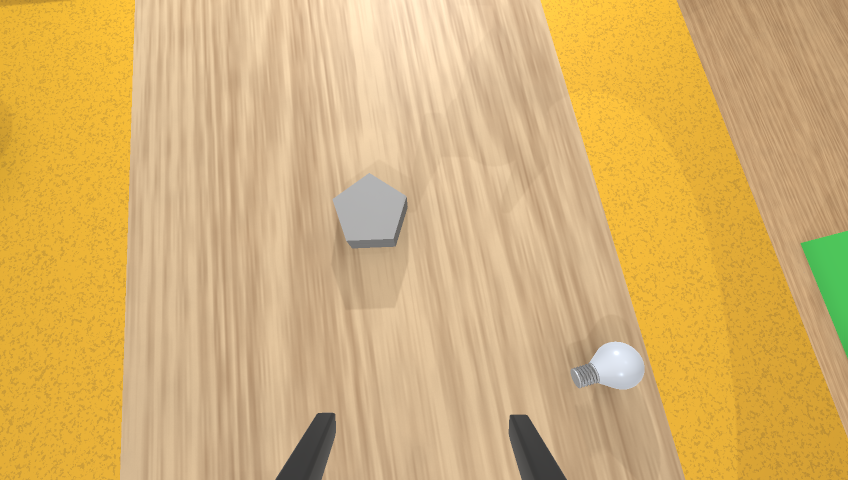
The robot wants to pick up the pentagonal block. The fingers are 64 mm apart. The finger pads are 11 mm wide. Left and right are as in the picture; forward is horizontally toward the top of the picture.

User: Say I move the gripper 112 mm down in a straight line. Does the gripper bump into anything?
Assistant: No.
